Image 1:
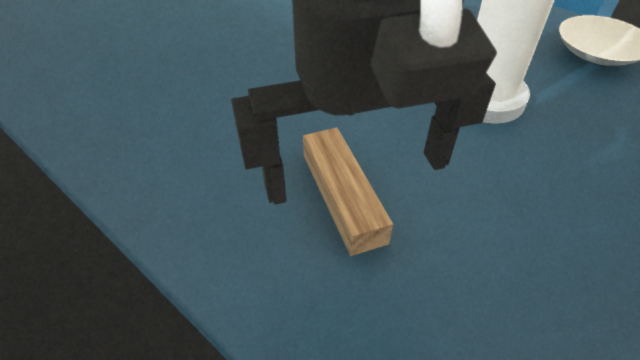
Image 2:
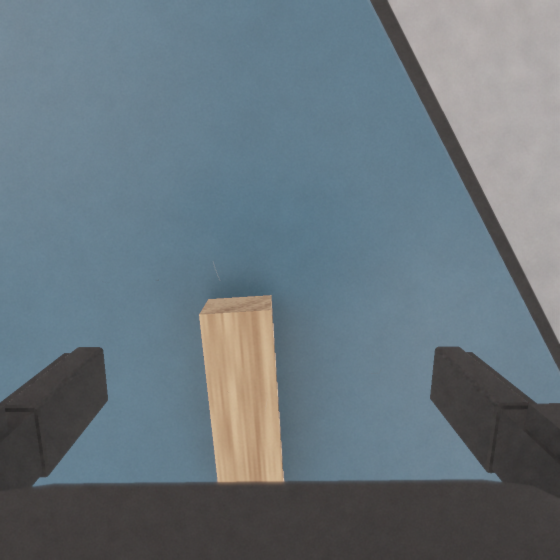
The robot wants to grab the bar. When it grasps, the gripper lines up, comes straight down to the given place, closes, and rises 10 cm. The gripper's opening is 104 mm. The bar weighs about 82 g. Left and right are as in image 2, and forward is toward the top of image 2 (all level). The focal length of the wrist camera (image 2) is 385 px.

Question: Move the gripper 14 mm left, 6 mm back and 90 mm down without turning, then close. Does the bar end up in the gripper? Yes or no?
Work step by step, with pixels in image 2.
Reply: Open fingertips: (151, 309) and (340, 309)
Their height above the table: 11 mm
Way in: clear.
The fingers overlap it by 18 mm from their tips.
Width at the pads: 36 mm
Once gripped, the pads press on it head-on.
Weight: about 82 g
Center of mass: (247, 411), 61 mm horizontally from the middle of where it's gripped
The pads can hold that.
Answer: Yes
